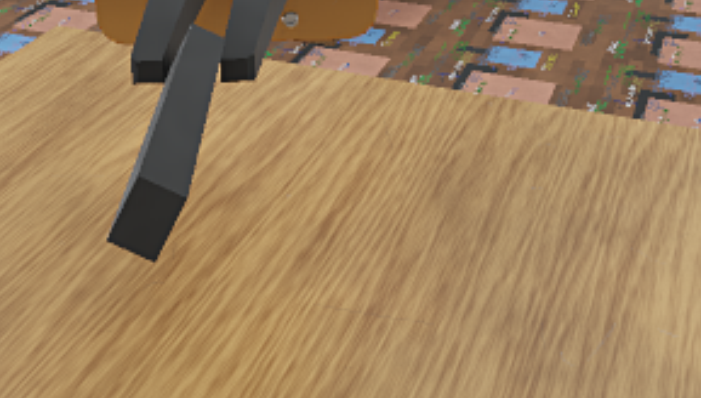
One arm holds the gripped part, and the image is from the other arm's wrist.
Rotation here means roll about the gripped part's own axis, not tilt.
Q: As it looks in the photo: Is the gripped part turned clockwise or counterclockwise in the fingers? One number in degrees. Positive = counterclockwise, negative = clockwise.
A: -28
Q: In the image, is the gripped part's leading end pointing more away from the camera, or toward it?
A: Toward
